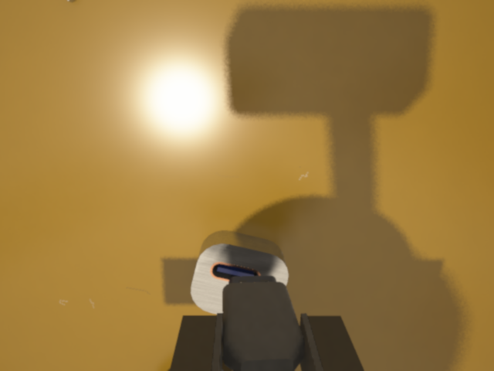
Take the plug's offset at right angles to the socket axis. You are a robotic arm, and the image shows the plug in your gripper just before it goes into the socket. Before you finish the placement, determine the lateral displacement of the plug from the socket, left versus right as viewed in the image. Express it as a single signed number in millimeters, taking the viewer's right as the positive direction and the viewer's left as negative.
+6.6 mm

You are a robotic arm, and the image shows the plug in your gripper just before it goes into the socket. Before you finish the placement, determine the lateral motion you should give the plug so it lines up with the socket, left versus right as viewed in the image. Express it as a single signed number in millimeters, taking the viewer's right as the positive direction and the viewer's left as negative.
-6.6 mm

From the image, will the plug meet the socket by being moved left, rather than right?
Yes

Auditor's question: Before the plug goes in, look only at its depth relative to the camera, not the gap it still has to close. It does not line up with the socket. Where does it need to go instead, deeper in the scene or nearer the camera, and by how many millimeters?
Nearer the camera, 1.0 mm

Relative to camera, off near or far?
Far

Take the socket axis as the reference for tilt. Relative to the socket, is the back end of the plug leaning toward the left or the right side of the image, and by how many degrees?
Toward the right side, 3 degrees

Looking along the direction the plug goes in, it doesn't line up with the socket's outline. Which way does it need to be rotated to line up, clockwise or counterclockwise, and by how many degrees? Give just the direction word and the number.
clockwise 14
